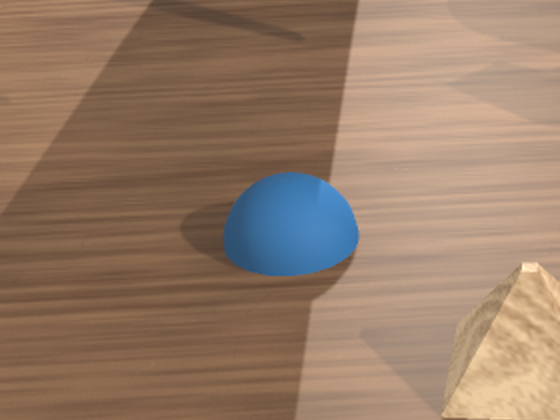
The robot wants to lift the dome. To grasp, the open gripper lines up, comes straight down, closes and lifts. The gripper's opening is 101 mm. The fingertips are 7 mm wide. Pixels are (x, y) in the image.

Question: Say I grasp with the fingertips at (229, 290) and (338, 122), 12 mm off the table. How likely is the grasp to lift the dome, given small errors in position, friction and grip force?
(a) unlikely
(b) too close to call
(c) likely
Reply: b
